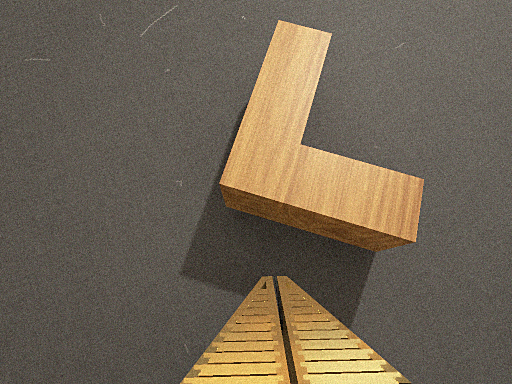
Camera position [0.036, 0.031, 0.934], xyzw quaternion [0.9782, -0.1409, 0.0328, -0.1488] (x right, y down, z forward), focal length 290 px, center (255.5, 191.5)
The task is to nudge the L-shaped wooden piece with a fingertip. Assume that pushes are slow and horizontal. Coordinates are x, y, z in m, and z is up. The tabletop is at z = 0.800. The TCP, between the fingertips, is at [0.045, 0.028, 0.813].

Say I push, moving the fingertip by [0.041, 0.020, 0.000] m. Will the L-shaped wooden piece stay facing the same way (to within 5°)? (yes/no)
no

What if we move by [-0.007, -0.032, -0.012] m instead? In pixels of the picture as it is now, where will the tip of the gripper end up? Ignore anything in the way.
[279, 366]

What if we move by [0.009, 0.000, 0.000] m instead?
[296, 276]
